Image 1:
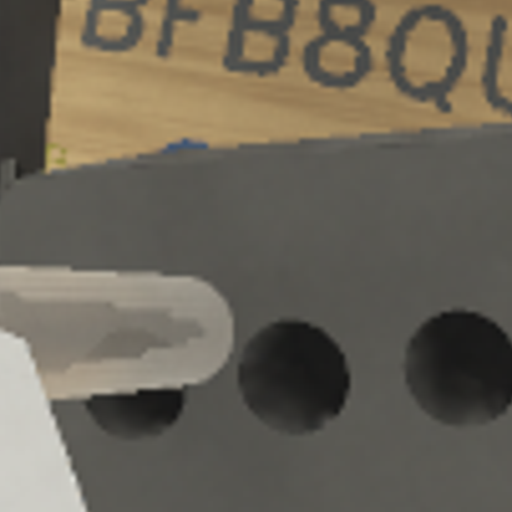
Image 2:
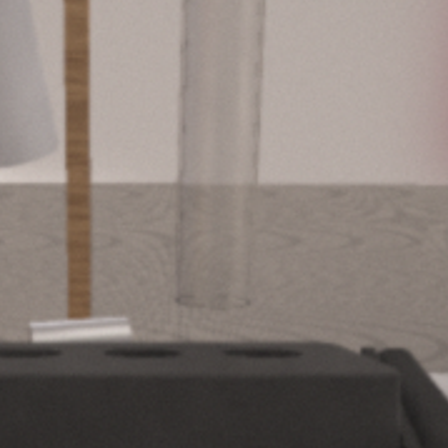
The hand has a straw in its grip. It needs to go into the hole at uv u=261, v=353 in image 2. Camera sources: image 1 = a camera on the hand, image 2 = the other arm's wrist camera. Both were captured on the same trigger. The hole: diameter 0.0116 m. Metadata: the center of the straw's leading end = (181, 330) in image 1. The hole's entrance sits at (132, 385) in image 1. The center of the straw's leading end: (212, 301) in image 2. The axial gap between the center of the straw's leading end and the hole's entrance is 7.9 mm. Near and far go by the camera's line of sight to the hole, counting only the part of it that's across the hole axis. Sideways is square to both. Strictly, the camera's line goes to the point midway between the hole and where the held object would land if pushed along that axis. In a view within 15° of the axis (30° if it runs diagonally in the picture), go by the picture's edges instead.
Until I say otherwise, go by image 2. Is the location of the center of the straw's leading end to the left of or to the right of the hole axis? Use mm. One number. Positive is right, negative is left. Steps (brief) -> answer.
Leading end at (212, 301), hole at (261, 353)
Gap along the axis ≈ 7.9 mm
Pushed straight in, it lands at (212, 358)
Its miss has a component of 49.2 px left
Scale that way ≈ 7.17 px/mm
Offset = 49.2 / 7.17 = 6.9 mm
Answer: -6.9

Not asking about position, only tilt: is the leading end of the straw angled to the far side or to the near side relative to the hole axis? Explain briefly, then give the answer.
Leading end at (212, 301)
30 mm back along its center line: (220, 77)
If it were straight, that would be at (215, 80)
The difference has a component of 3.7 px to the near side
At about 1.13 px/mm, that's 3.7 / 1.13 = 3.3 mm
Its back end leans asin(3.3 / 30) = 6° that way, so its leading end points to the far side
Answer: far side

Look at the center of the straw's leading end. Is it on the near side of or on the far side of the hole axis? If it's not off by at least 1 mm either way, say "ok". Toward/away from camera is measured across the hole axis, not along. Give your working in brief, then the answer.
Image 2: leading end at (212, 301), hole at (261, 353)
Image 1: leading end at (181, 330), hole at (132, 385)
Let g be the gap along the axis, d the offset away from image 2's camera, and s the offset to the right in image 2
s ≈ -6.9 mm
In image 2 it looks 6.9 mm out along the axis: 0.99 g + 0.11 d = 6.9
In image 1 it looks -2.4 mm across the axis (down is positive): 0.84 d - 0.54 s = -2.4
Solving: g = 7.8 mm, d = -7.3 mm
Answer: near side

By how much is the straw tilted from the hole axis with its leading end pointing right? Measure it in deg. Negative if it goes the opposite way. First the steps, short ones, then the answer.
Leading end at (212, 301)
30 mm back along its center line: (220, 77)
If it were straight, that would be at (215, 80)
The difference has a component of 6.0 px right
At about 7.56 px/mm, that's 6.0 / 7.56 = 0.8 mm
Its back end leans asin(0.8 / 30) = 2° that way, so its leading end points left
Answer: -2
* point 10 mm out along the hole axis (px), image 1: (107, 399)
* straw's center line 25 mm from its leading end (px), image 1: (110, 332)
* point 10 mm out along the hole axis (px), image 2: (262, 283)
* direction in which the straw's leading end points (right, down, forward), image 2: [-0.01, 0.98, 0.19]
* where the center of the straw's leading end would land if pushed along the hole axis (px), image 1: (199, 321)
